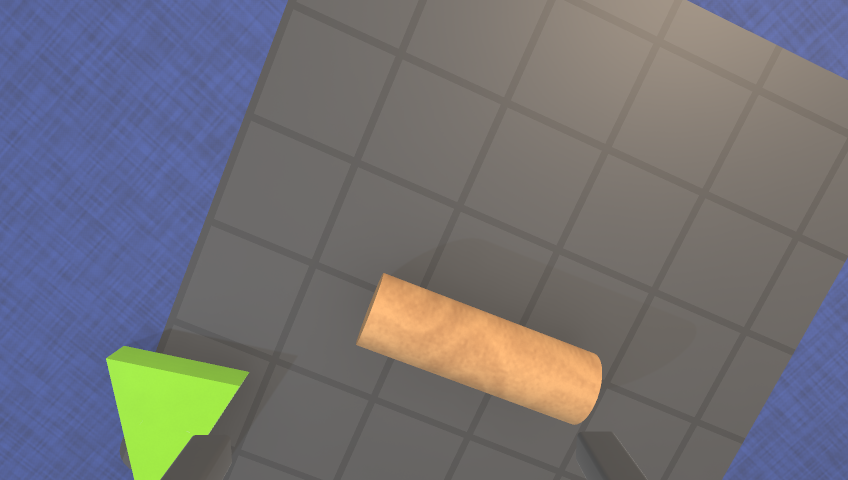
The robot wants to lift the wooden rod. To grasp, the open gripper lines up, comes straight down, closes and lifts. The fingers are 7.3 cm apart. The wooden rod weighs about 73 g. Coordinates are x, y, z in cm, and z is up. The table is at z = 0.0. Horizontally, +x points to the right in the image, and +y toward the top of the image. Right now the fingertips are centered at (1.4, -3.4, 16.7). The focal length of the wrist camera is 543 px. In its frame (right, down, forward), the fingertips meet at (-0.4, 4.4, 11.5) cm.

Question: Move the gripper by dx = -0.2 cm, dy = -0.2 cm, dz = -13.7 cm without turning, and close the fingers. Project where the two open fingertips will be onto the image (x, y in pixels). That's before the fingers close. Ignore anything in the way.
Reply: (321, 290) and (480, 290)

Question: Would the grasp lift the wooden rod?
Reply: No

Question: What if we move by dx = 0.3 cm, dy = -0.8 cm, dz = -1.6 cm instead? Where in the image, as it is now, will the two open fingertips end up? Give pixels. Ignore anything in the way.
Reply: (269, 442) and (568, 439)

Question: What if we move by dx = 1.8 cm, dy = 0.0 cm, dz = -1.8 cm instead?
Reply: (329, 408) and (626, 406)
